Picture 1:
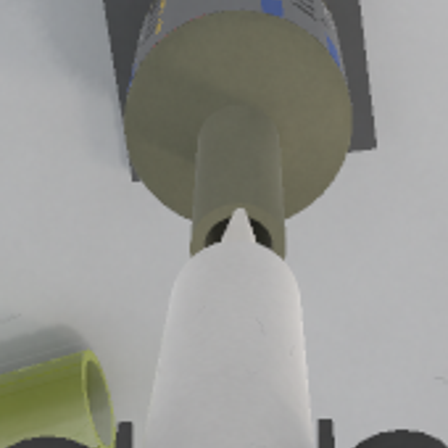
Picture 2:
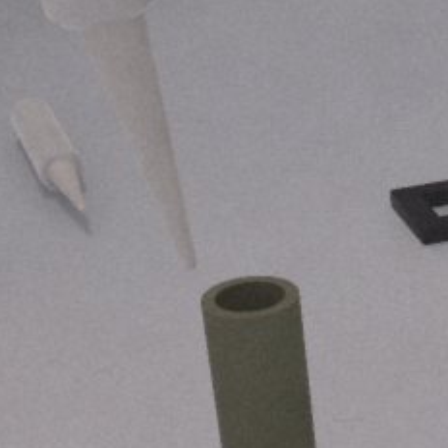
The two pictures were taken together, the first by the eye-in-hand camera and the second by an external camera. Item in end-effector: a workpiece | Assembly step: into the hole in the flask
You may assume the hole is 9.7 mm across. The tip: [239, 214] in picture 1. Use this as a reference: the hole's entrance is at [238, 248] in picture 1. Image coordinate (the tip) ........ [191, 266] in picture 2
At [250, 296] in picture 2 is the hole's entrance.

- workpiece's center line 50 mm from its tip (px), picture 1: [233, 348]
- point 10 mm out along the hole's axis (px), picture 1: [238, 283]
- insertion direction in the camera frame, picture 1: [-0.07, -0.22, 0.97]
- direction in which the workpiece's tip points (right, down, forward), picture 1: [-0.06, -0.03, 1.00]
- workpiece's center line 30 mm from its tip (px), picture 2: [122, 54]
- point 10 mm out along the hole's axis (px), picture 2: [241, 227]
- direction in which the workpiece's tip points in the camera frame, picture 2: [0.17, 0.76, 0.62]
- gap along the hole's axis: 7.4 mm
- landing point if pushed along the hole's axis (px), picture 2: [198, 318]
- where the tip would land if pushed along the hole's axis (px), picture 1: [240, 190]

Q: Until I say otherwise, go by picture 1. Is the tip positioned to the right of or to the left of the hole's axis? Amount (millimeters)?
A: right, 0.2 mm

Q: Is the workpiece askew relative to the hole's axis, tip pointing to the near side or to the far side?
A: far side

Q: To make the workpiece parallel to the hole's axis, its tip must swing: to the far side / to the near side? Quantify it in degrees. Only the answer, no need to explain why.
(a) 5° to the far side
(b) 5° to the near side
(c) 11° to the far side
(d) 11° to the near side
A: d

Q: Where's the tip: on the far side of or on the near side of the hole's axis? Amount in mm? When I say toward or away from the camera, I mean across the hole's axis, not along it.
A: near side, 8.7 mm

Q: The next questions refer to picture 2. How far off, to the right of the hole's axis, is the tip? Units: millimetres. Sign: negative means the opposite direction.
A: -7.2

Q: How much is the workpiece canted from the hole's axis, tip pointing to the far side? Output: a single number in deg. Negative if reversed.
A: +7

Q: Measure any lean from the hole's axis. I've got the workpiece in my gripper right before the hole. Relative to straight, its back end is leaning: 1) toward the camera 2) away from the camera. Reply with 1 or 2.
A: 1
